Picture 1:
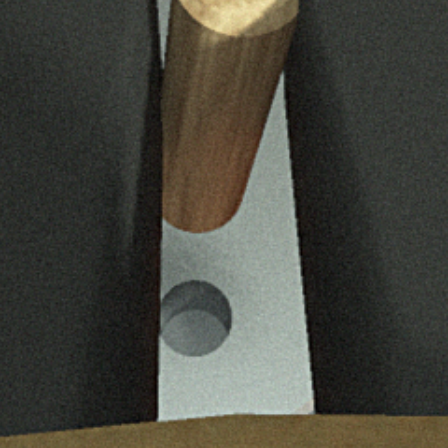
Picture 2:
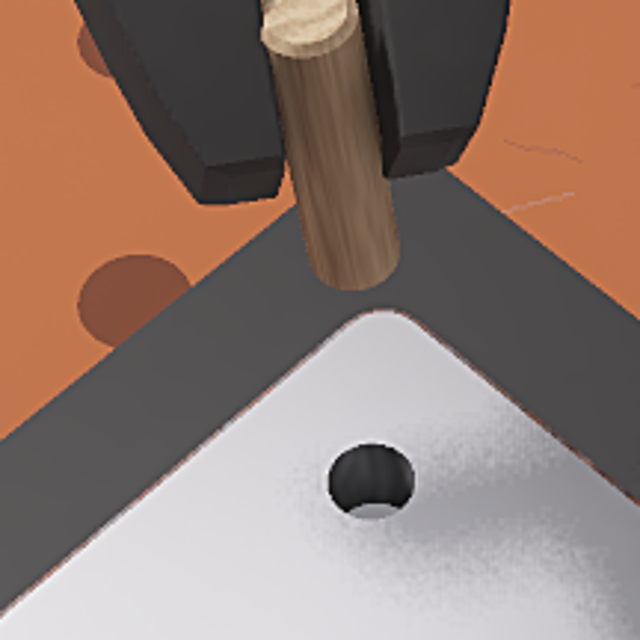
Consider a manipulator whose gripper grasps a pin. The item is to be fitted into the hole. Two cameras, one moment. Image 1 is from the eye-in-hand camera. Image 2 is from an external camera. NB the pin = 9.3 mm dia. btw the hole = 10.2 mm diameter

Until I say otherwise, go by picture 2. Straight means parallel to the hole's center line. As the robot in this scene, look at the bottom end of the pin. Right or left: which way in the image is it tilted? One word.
right
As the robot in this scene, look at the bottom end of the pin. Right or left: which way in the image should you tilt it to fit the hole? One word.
left
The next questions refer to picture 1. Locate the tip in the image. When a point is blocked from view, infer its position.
(196, 190)
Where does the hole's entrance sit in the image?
(194, 317)
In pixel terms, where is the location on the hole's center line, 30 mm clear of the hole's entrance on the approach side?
(195, 240)
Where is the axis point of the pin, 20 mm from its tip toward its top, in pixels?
(215, 100)
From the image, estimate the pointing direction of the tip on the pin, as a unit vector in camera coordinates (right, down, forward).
[-0.11, 0.56, 0.82]
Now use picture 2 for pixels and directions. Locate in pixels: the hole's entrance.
(371, 481)
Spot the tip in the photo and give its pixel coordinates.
(355, 257)
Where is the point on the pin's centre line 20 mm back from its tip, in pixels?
(331, 140)
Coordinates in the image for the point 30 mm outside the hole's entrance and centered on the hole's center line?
(361, 338)
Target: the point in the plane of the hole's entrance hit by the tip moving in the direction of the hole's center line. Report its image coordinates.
(370, 480)
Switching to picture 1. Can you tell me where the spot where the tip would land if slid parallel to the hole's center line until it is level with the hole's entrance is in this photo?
(194, 318)
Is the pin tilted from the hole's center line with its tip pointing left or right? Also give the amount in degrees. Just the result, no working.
4 degrees left
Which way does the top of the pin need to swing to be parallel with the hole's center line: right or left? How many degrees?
4 degrees left
